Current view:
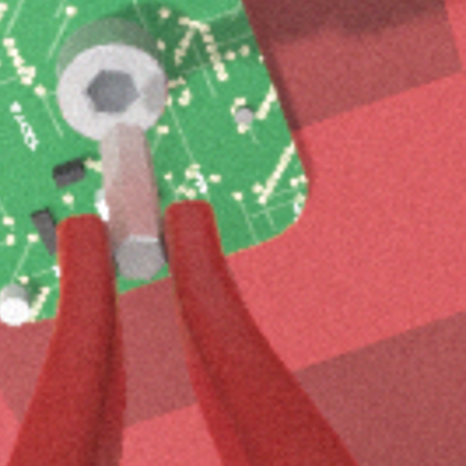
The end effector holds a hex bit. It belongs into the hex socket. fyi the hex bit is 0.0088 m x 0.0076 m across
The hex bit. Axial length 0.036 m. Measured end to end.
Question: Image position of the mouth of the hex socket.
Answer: (113,95)
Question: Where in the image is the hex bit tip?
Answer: (124,141)
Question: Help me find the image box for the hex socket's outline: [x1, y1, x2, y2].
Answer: [87, 73, 138, 116]
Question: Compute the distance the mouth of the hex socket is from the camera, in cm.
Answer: 23.9 cm
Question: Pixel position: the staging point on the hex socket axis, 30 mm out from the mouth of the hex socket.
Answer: (123,181)
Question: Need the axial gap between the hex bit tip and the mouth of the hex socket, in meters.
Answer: 0.0110 m
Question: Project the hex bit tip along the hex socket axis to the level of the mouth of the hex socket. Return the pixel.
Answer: (120,112)
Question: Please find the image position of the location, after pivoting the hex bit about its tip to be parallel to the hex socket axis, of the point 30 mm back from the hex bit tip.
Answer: (137,237)
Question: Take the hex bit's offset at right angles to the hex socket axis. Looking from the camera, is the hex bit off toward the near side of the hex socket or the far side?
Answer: Far side
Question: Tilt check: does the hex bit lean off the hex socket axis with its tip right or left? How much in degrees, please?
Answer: 0 degrees
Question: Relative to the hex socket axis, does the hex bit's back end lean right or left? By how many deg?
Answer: 0 degrees
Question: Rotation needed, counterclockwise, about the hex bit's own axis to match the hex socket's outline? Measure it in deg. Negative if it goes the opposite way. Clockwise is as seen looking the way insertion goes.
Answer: -1
